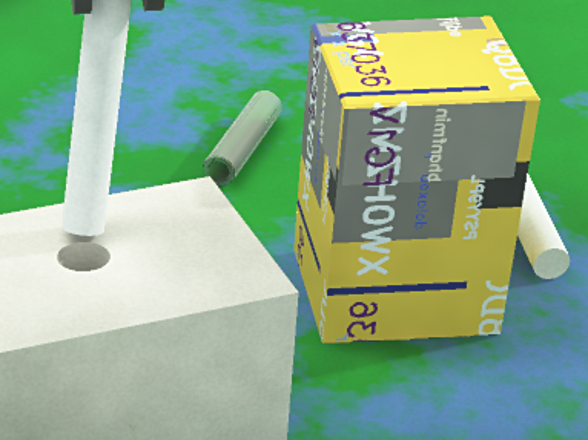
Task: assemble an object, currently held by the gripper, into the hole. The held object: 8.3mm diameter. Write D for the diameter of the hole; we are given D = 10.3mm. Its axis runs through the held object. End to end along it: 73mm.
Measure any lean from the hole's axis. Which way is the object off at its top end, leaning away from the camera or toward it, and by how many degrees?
Away from the camera, 14°
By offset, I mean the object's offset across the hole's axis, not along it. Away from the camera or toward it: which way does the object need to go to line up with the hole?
toward
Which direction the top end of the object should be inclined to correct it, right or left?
It should be inclined to the left.
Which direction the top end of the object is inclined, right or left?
It is inclined to the right.
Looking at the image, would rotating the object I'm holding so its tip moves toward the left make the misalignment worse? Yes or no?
Yes
